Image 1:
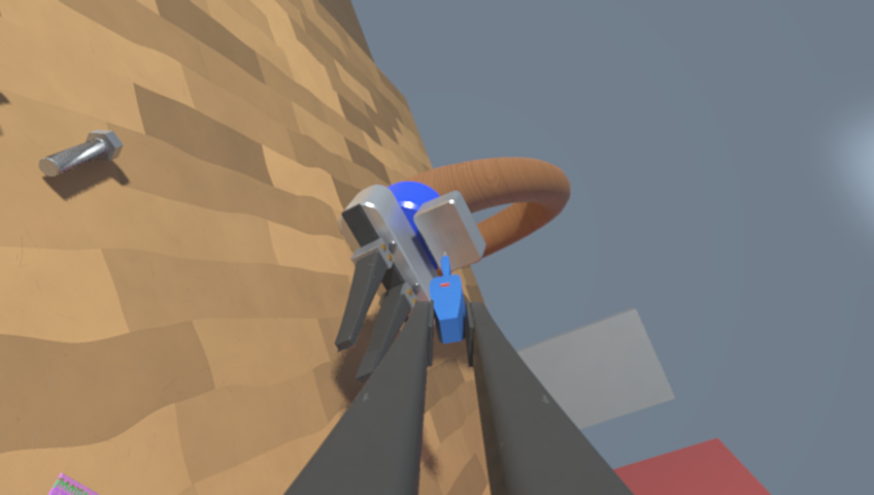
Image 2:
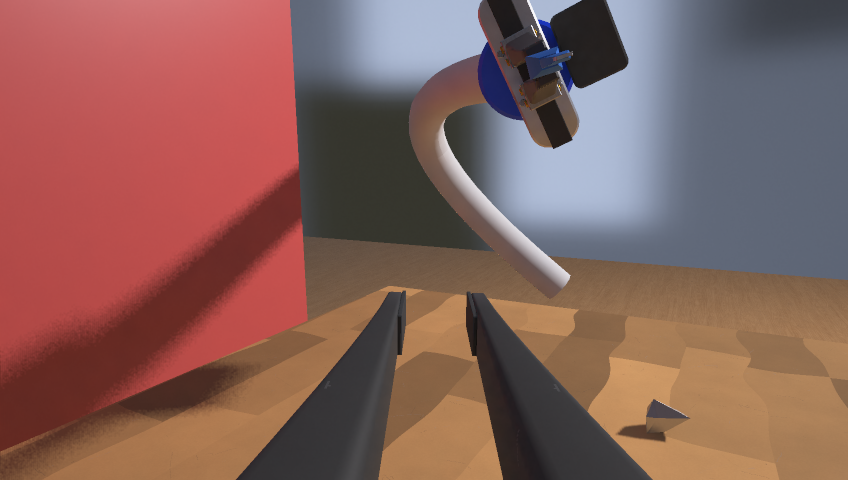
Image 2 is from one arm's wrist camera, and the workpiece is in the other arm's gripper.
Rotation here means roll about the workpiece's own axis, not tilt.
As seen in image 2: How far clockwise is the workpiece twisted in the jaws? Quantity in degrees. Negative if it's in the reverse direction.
10
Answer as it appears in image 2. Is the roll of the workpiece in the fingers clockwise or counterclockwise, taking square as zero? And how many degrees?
10 deg clockwise
